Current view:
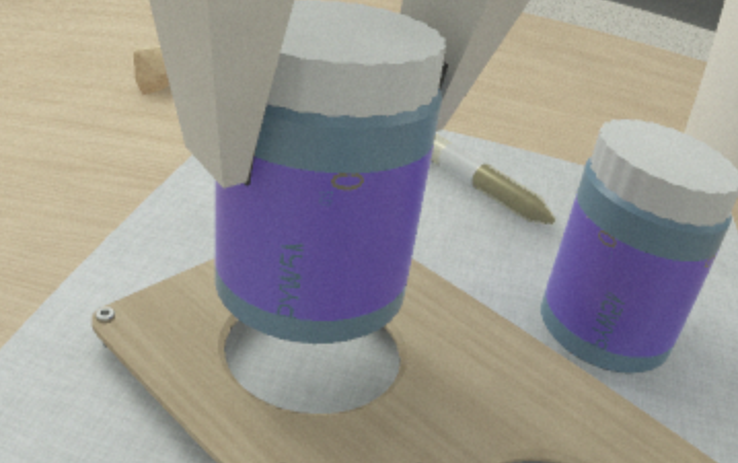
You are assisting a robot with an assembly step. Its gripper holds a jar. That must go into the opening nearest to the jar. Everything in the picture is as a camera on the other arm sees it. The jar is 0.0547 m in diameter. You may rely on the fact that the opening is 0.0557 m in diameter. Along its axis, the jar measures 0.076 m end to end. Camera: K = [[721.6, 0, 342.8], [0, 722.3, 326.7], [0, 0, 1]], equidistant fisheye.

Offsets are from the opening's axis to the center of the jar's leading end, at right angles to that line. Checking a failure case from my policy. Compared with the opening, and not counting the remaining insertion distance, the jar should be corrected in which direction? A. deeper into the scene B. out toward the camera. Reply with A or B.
A
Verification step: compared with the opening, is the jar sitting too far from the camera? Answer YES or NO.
NO
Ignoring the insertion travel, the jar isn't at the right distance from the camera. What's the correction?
Move it farther from the camera.
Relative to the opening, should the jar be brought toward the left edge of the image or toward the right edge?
It should be brought toward the right edge.
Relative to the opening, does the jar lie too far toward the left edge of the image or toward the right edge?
It lies too far toward the left edge.
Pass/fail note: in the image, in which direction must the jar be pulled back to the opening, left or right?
Right
